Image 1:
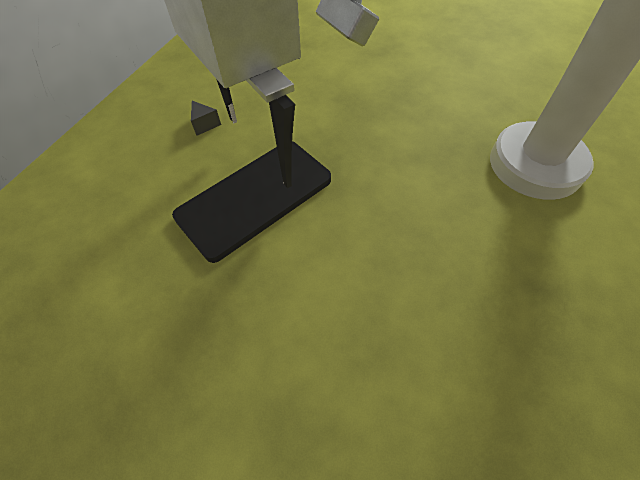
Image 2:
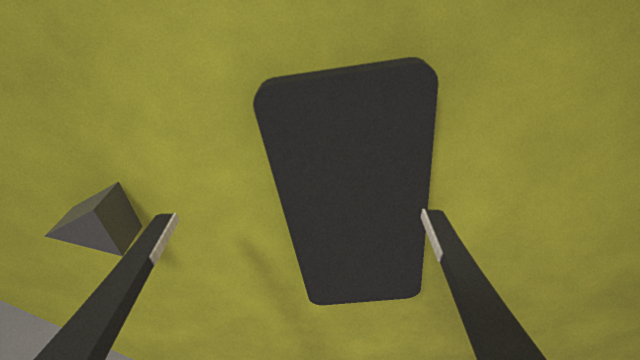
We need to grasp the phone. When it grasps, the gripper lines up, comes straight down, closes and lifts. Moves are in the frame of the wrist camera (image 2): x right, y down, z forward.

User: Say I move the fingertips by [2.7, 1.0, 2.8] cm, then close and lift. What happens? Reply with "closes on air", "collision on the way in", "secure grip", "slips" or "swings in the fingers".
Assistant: closes on air
